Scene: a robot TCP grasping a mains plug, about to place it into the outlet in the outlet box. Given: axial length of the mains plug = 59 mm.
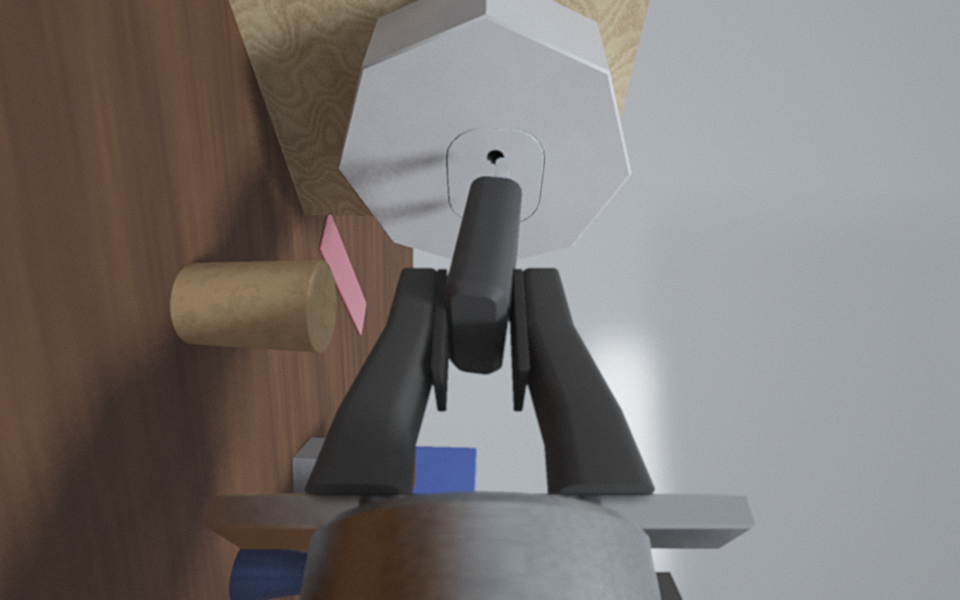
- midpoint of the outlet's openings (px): (494,180)
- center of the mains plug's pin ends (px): (502,188)
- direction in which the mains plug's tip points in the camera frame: [0.14, -0.76, 0.63]
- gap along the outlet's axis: 10 mm
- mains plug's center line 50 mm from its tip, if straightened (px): (502,315)

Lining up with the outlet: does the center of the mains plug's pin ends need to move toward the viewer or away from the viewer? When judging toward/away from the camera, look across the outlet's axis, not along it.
away

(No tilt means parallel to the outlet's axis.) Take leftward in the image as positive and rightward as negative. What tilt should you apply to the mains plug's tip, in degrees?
7°

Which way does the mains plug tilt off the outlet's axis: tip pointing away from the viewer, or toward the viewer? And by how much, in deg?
away, 1°

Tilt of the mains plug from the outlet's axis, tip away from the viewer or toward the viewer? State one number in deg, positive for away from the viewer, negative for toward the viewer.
1

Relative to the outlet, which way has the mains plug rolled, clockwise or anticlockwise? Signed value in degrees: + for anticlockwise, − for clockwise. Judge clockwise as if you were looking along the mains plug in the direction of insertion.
0

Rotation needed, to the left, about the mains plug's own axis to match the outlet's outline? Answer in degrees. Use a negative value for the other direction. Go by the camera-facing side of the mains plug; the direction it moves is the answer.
0

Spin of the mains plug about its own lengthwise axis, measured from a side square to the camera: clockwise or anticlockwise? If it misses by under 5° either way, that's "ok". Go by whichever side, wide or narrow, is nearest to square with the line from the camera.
anticlockwise
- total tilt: 7°
